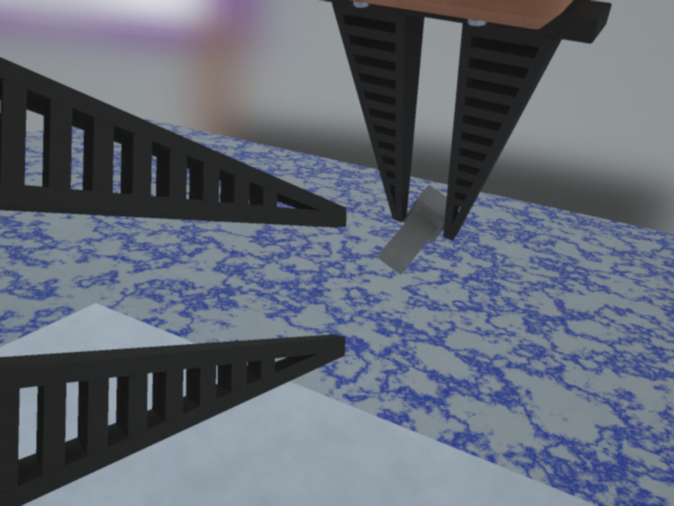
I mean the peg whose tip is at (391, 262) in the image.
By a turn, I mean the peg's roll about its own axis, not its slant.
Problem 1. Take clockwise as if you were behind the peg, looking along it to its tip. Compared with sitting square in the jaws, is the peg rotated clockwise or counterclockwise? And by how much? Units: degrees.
counterclockwise, 22 deg

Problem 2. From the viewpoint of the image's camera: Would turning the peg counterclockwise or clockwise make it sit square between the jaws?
counterclockwise
